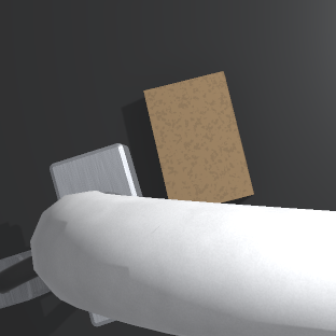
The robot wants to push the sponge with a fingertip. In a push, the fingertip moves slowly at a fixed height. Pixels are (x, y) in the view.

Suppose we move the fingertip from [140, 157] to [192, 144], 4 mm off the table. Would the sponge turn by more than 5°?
No
